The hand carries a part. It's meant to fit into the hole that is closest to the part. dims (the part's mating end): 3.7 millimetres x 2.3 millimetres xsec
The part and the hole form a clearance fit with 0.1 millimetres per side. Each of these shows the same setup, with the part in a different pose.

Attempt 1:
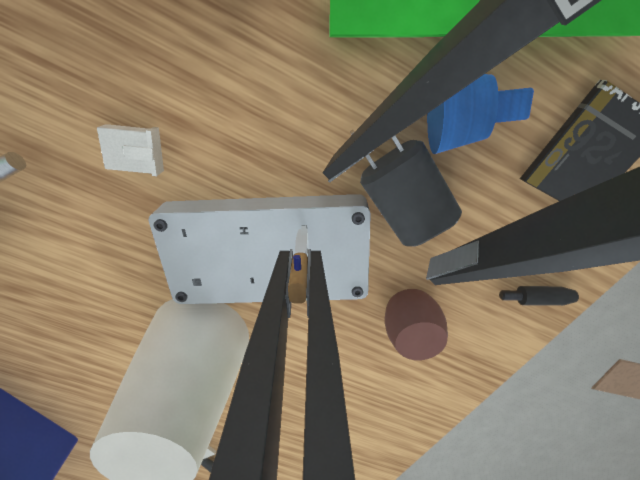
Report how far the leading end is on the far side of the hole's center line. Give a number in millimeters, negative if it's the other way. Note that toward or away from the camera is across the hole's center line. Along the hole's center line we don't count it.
-0.1
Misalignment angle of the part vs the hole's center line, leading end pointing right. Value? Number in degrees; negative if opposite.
0
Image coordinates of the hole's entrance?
(304, 228)
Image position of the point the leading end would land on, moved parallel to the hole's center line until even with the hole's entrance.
(304, 228)
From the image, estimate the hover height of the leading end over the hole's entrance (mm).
0.2 mm

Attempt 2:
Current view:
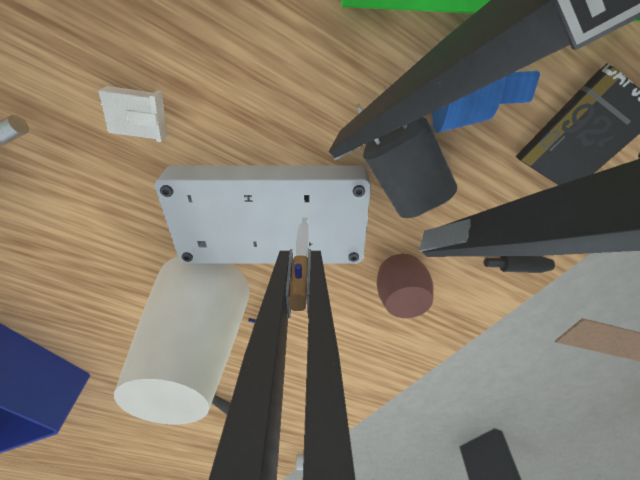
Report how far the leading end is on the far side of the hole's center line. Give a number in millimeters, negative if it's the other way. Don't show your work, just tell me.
3.0
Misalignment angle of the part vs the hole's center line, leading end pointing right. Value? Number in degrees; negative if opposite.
1
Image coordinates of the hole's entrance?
(306, 198)
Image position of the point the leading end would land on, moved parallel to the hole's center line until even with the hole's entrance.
(305, 204)
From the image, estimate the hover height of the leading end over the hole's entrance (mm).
14.0 mm

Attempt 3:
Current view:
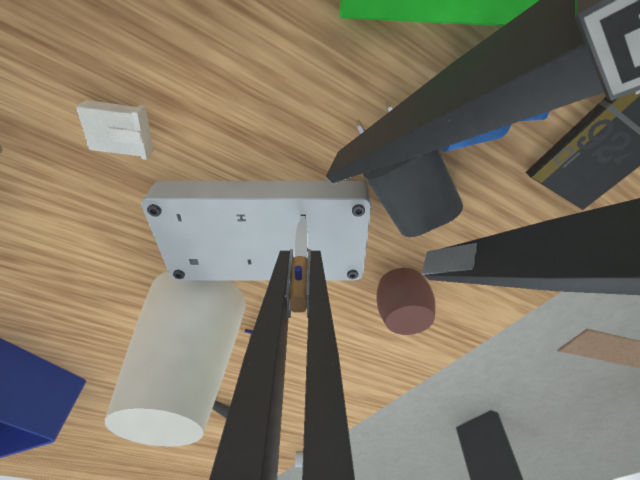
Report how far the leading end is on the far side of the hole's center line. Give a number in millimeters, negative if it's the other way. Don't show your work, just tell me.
0.0
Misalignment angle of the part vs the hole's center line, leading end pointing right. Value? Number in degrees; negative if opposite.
0
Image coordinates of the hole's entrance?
(303, 217)
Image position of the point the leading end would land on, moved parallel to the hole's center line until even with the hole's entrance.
(303, 217)
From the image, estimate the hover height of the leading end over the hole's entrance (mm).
0.9 mm

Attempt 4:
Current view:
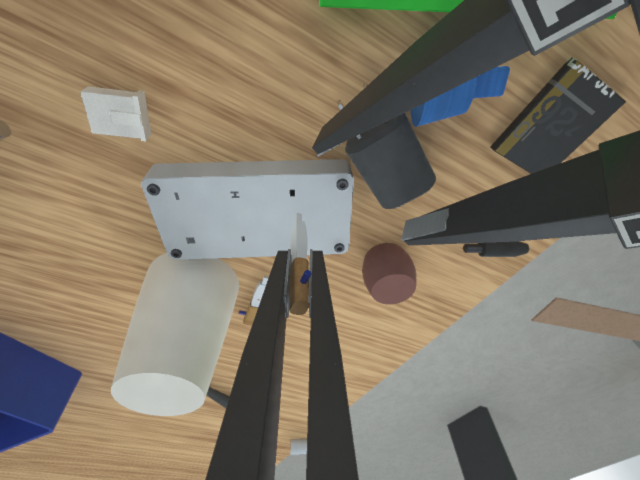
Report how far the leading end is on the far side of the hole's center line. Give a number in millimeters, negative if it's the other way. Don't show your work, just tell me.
-1.1
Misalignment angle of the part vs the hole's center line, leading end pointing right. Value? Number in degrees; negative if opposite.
-1
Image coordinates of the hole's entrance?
(292, 193)
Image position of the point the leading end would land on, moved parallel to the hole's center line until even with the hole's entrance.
(297, 191)
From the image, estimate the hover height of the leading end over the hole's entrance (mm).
20.4 mm

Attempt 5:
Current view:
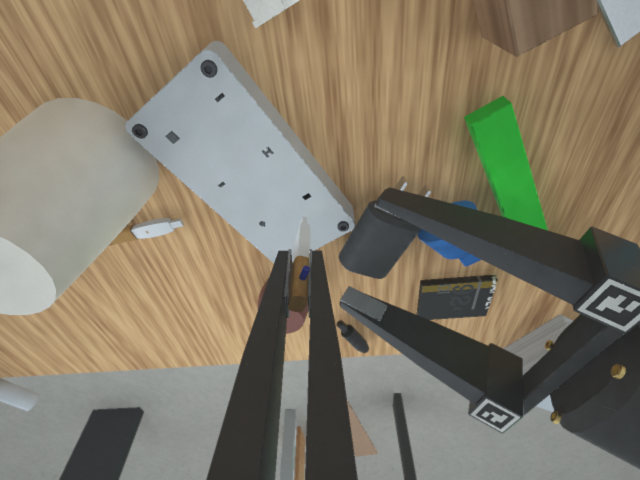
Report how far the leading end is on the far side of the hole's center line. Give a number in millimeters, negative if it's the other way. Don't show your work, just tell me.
3.6
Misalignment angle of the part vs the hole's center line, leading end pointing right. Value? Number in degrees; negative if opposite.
1
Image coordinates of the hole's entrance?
(306, 196)
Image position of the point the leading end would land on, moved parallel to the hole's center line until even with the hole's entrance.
(304, 202)
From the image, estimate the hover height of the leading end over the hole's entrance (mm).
13.1 mm

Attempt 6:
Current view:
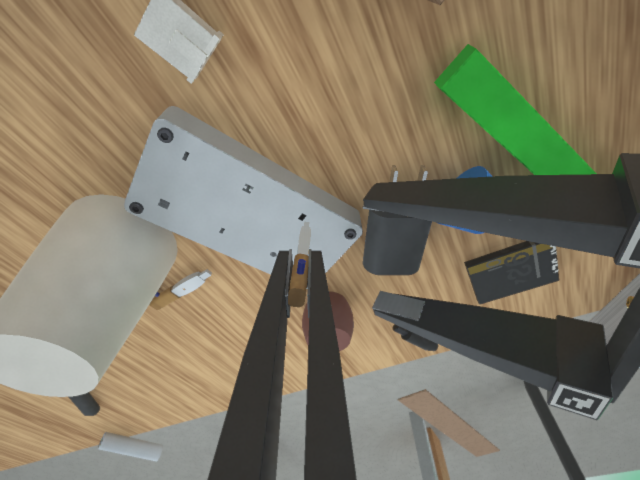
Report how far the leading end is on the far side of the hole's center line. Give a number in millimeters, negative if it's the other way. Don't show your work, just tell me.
0.4
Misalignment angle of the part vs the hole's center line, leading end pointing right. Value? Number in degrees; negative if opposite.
3
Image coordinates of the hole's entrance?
(302, 217)
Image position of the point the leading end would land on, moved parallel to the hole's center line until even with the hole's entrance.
(306, 218)
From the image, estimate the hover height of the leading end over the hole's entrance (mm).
5.4 mm

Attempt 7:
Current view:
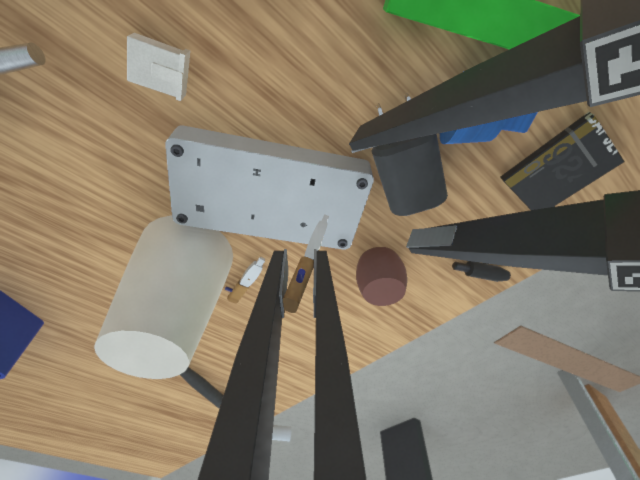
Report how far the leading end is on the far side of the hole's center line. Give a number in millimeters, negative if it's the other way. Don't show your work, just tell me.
1.0
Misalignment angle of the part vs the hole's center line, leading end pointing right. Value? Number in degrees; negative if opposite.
16
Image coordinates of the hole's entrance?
(312, 182)
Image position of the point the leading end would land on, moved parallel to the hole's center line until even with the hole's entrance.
(325, 184)
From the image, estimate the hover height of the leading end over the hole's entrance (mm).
27.9 mm

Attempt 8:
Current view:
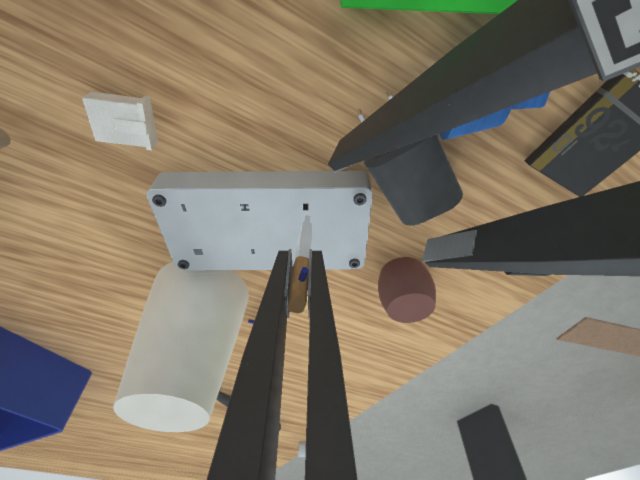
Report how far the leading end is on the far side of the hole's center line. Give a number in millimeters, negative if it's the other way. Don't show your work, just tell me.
1.6
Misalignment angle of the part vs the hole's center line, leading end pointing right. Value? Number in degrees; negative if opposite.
3
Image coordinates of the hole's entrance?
(305, 207)
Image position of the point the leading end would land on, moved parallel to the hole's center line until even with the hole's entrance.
(307, 209)
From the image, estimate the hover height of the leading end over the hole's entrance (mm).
6.4 mm
